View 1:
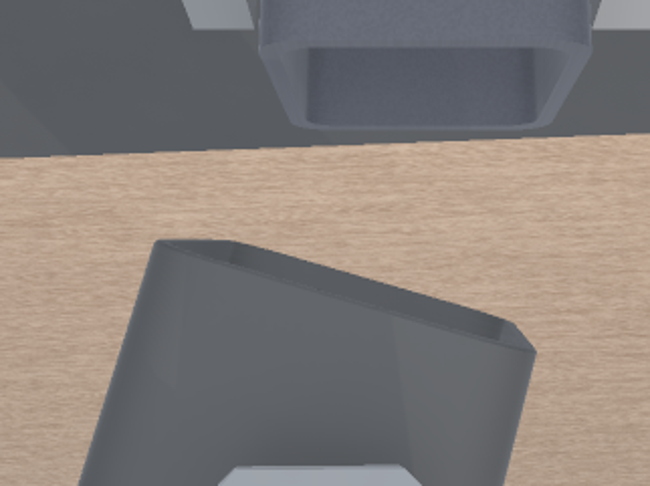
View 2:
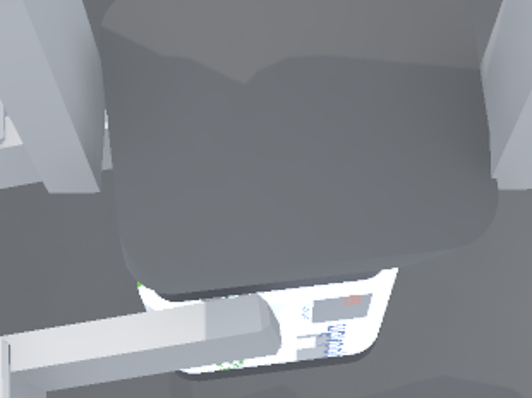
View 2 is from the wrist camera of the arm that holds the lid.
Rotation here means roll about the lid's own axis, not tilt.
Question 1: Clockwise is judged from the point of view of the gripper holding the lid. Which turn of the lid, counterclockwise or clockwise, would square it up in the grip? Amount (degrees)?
clockwise, 7 degrees
